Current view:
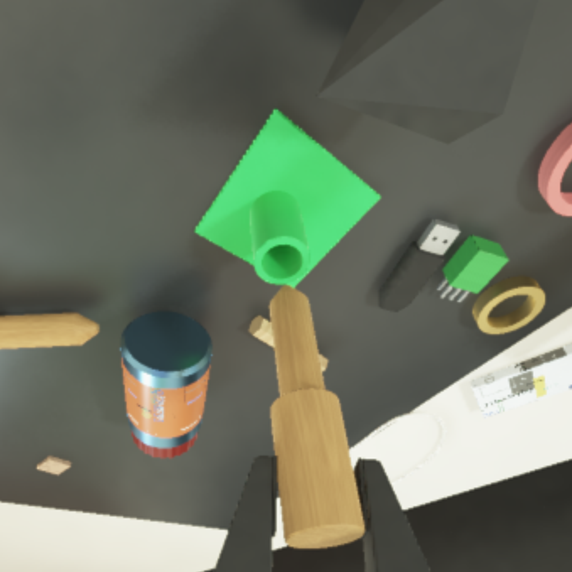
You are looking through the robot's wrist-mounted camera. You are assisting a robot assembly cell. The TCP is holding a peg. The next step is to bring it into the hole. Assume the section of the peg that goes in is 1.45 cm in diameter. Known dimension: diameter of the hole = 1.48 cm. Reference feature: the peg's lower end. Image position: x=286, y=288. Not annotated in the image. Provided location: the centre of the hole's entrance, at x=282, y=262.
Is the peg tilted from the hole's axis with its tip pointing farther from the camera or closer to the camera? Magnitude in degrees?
3° closer

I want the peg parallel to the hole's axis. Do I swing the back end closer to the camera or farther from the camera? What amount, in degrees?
3° closer

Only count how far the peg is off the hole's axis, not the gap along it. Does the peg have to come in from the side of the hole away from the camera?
Yes
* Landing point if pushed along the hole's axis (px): x=285, y=284
